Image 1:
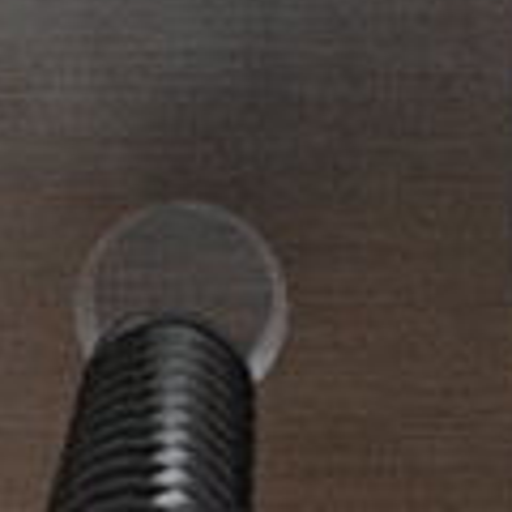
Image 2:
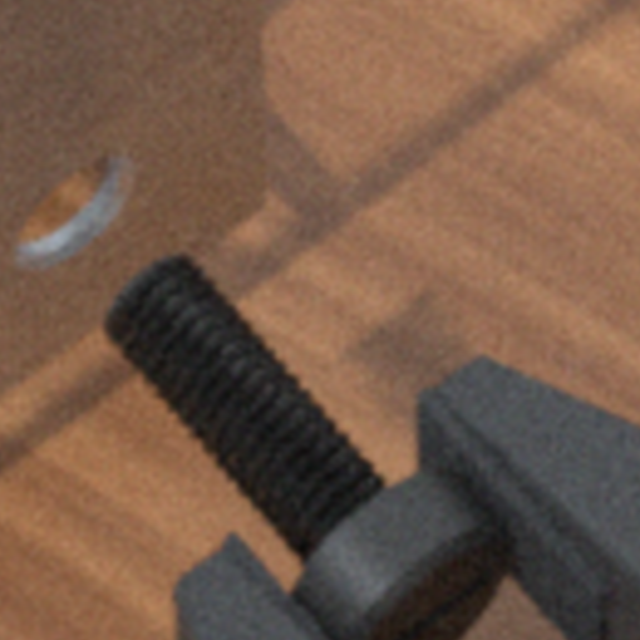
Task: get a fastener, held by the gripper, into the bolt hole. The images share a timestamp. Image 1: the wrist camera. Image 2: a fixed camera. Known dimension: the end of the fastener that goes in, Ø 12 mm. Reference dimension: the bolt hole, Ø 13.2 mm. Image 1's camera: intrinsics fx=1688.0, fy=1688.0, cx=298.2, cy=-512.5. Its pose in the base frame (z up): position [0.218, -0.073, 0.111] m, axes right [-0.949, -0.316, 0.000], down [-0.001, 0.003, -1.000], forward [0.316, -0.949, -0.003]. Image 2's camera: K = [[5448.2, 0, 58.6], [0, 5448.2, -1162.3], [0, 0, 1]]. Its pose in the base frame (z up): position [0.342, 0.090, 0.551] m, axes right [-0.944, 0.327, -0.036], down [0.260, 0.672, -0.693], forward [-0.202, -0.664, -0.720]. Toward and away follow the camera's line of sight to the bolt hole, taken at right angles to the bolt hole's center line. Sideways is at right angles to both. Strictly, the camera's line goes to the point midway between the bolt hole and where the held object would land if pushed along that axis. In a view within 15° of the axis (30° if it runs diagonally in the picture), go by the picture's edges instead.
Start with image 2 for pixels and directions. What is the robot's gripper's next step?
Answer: It's lined up and straight, so push it straight in.
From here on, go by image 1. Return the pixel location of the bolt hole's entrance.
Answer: (180, 307)
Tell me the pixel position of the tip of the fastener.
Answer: (168, 395)
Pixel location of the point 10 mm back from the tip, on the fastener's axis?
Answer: (154, 487)
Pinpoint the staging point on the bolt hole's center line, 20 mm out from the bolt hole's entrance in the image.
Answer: (157, 469)
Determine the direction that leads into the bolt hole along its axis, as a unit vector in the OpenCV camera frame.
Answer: [0.00, 0.00, 1.00]
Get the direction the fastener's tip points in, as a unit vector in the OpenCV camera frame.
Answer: [0.01, 0.00, 1.00]
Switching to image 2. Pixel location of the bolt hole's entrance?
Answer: (75, 213)
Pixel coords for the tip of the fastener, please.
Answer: (147, 294)
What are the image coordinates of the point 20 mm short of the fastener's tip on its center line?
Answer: (271, 437)
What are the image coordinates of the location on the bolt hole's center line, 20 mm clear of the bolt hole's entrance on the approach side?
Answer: (197, 352)
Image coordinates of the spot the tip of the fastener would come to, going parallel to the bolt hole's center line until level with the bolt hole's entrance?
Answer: (75, 212)
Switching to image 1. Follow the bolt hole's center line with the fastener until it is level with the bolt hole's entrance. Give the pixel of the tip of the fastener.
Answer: (181, 306)
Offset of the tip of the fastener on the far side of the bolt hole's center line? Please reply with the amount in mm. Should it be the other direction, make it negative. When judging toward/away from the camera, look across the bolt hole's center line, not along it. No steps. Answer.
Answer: 0
